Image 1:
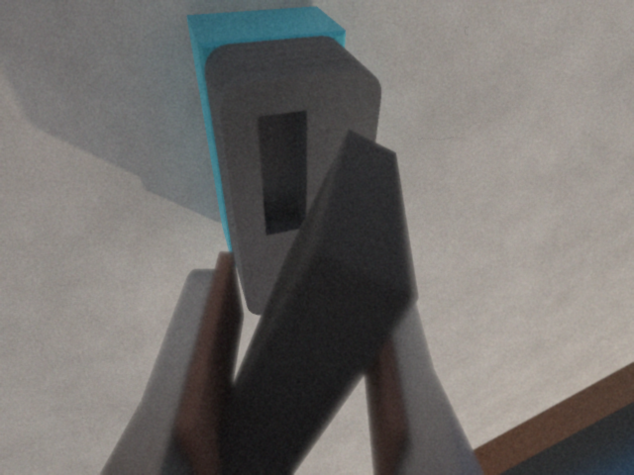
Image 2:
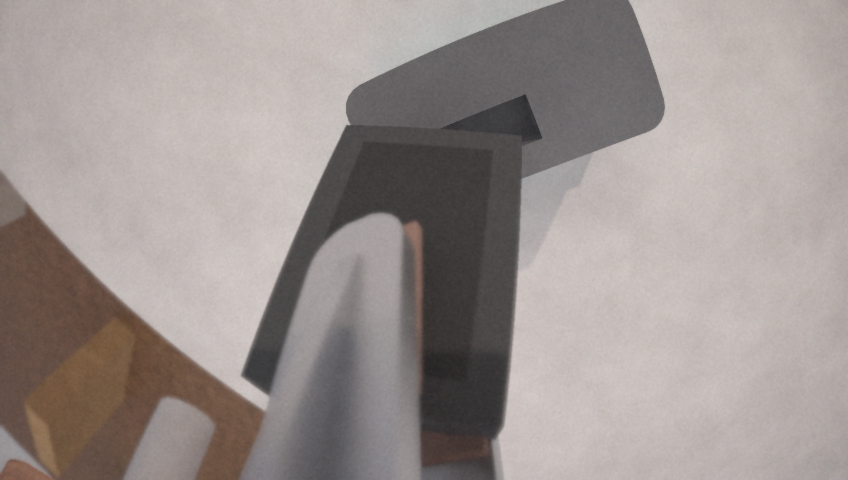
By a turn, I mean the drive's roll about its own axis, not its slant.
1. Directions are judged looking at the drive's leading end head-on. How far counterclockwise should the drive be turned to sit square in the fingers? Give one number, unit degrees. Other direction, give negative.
-25

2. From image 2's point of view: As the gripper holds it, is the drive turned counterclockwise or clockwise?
clockwise

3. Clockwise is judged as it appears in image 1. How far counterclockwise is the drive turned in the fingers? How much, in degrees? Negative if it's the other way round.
-25

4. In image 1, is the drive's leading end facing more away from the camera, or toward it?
away

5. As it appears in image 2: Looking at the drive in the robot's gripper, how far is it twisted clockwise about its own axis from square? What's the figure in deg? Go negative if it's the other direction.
25
